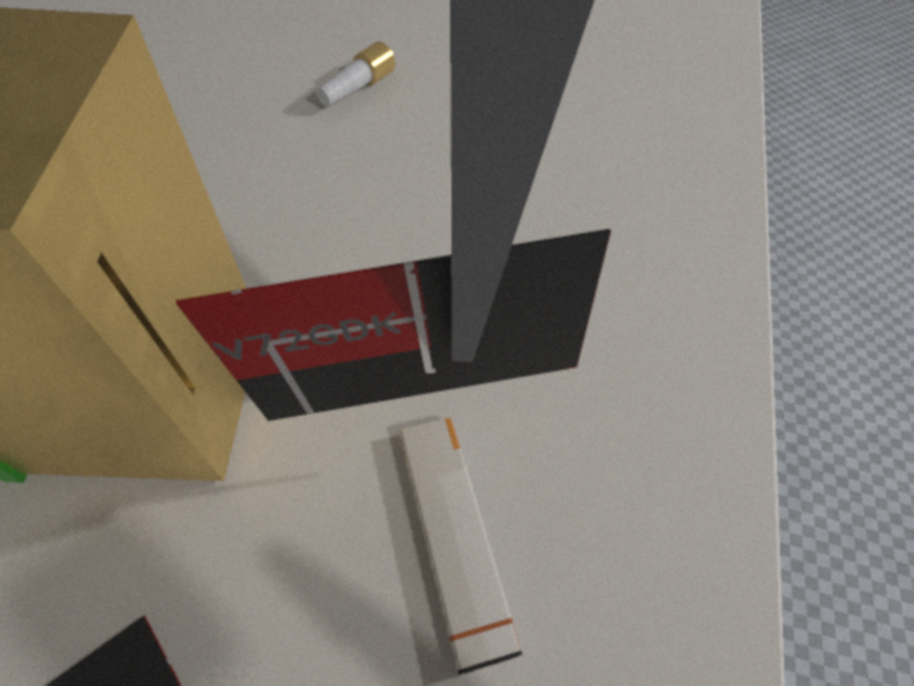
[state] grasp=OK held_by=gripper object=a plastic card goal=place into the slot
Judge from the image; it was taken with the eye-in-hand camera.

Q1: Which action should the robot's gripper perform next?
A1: Tilt the plastic card's tail end 12° toward the bottom of the picture, pivoting on its tip. Shift the plastic card 0.007 m toward the top of the picture and 0.002 m away from the viewer. Then push it straight in.
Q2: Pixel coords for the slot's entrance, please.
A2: (155, 336)
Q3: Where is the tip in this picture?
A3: (229, 371)
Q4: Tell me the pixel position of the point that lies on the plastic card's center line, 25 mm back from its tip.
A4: (336, 352)
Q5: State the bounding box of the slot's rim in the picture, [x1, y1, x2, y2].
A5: [96, 251, 195, 396]
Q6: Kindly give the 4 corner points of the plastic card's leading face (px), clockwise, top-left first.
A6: (178, 304), (266, 416), (265, 419), (178, 307)
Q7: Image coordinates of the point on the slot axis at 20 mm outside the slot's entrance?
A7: (241, 339)
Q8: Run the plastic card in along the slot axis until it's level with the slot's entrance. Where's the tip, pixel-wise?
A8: (149, 367)
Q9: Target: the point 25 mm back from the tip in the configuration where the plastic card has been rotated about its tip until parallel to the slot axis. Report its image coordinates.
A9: (337, 375)
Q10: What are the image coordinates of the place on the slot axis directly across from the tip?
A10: (233, 339)
